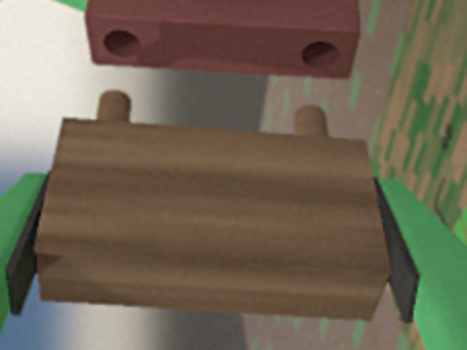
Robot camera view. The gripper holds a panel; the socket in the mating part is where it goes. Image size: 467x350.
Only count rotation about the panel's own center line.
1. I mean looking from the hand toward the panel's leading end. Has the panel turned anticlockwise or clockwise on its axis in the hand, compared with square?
Clockwise
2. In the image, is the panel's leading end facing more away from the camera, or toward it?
Away
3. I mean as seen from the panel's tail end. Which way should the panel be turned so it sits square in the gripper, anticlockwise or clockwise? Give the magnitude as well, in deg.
4 degrees anticlockwise
